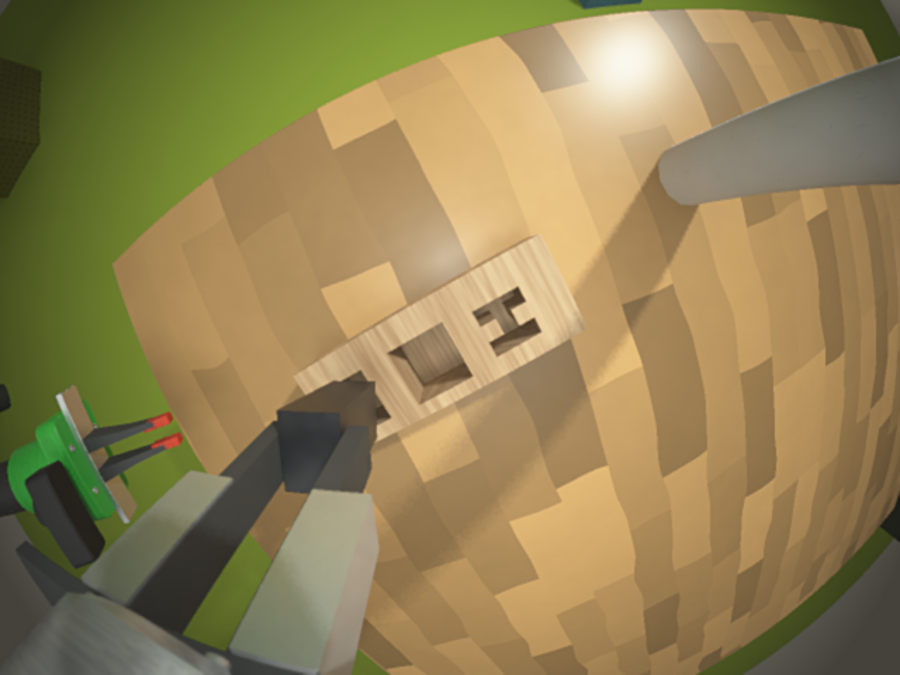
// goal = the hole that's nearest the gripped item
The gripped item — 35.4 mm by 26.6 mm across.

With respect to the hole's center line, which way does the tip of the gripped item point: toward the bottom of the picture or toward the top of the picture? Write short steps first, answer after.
Tip at [355, 409]
50 mm back along its center line: [333, 431]
If it were straight, that would be at [331, 447]
The difference has a component of 15.9 px toward the top of the picture
At about 1.82 px/mm, that's 15.9 / 1.82 = 8.7 mm
Its rear end leans asin(8.7 / 50) = 10° that way, so its tip points toward the bottom of the picture
Final answer: Down

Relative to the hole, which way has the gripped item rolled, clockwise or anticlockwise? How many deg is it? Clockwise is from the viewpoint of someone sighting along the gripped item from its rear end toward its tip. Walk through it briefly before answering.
Across its tip, its midline runs from [354, 381] to [356, 436]
Matched to the hole, that would run from [340, 385] to [369, 432]
So it's rolled about 30° clockwise
Final answer: 30 deg clockwise

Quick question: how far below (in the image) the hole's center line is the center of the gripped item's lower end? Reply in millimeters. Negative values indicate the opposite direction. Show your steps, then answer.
Tip at [355, 409], hole at [358, 403]
Gap along the axis ≈ 6.5 mm
Pushed straight in, it lands at [357, 405]
Its miss has a component of 1.5 px toward the bottom of the picture
Scale that way ≈ 1.47 px/mm
Offset = 1.5 / 1.47 = 1.0 mm
Final answer: 1.0

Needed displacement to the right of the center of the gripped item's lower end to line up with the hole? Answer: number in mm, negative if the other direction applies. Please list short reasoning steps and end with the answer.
Tip at [355, 409], hole at [358, 403]
Gap along the axis ≈ 6.5 mm
Pushed straight in, it lands at [357, 405]
Its miss has a component of 1.2 px to the left
Scale that way ≈ 1.53 px/mm
Offset = 1.2 / 1.53 = 0.8 mm
Final answer: 0.8

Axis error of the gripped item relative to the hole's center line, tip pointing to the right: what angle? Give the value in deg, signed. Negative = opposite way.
-2

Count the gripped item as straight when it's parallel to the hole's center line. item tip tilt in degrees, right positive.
-2
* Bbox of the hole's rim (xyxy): [326, 369, 392, 435]
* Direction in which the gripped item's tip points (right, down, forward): [-0.03, -0.03, 1.00]
